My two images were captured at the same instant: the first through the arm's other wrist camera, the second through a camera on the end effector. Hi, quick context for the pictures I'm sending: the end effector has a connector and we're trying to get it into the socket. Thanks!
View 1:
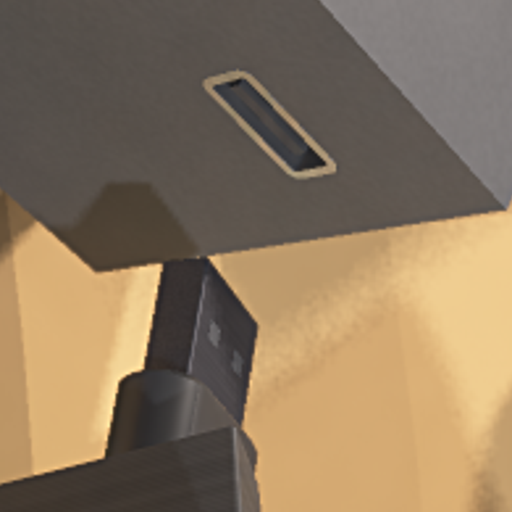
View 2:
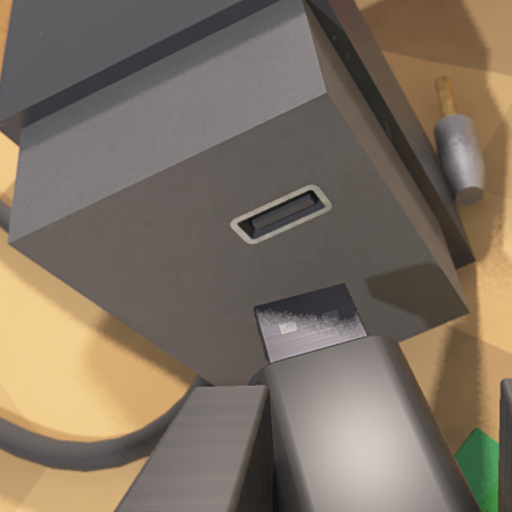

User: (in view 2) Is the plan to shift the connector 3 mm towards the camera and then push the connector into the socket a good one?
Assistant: Not yet. That move goes the wrong way. Tilt the connector's rear end 6° left and 15° away from the camera, pivoting on its leading end. Roll it 23° counterclockwise, as seen from its rear end. Move the connector 3 mm away from the camera. Then push it straight in.
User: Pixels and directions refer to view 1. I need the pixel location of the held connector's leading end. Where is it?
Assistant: (212, 292)
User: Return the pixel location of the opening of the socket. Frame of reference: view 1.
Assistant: (270, 125)
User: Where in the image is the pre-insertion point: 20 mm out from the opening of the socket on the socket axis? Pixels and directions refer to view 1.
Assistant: (176, 302)
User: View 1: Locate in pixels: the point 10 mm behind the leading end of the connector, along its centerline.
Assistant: (194, 394)
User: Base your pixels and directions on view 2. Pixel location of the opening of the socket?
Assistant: (281, 215)
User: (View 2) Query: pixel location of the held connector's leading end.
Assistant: (301, 306)
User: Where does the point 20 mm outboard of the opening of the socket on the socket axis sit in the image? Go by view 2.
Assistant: (302, 330)
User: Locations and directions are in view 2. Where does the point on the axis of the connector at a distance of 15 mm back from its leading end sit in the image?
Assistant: (331, 389)
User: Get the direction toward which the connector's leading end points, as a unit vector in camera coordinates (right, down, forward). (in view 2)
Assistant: [-0.32, -0.51, 0.80]
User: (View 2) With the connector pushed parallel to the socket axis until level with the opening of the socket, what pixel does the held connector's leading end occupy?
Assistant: (282, 202)
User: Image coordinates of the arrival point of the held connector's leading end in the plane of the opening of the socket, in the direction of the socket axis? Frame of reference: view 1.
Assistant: (296, 131)
